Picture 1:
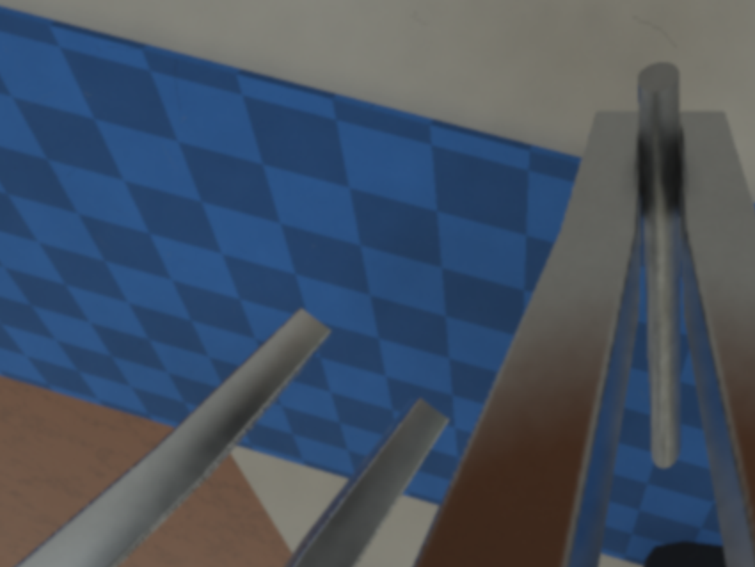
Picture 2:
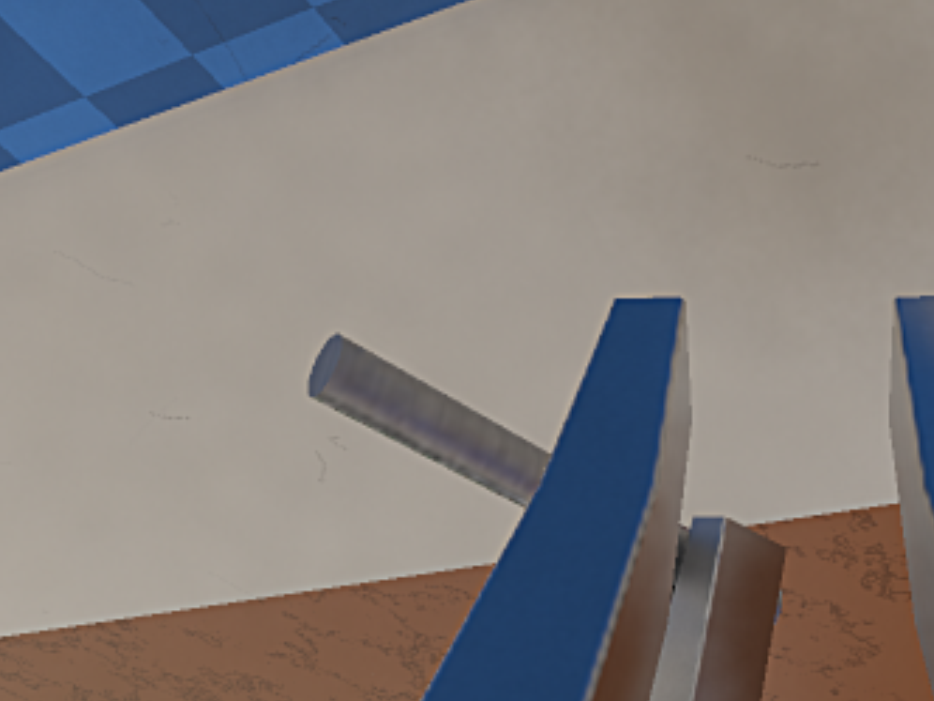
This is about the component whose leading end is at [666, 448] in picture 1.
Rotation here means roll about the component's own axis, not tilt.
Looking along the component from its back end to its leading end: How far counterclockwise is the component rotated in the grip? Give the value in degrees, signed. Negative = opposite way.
-13

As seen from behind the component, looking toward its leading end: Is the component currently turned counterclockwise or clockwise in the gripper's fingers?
Clockwise

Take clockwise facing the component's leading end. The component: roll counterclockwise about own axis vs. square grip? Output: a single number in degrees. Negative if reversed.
13

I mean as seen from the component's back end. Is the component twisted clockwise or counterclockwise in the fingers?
Clockwise
